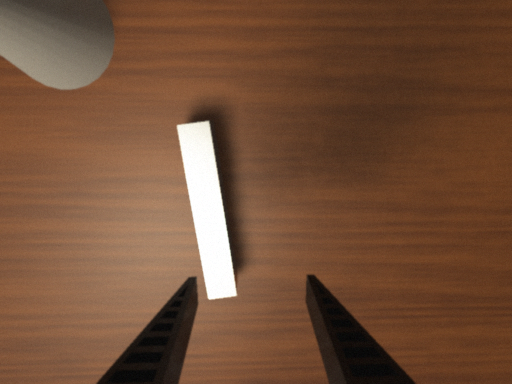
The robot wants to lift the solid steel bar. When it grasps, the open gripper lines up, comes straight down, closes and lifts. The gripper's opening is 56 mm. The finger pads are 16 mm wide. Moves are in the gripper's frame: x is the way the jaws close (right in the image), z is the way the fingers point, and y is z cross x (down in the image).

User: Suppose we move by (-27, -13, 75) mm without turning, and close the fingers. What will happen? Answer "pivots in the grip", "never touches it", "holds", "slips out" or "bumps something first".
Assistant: holds

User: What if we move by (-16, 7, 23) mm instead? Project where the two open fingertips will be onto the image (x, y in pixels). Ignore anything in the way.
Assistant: (176, 281) and (271, 279)

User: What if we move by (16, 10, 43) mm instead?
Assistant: (232, 267) and (317, 266)
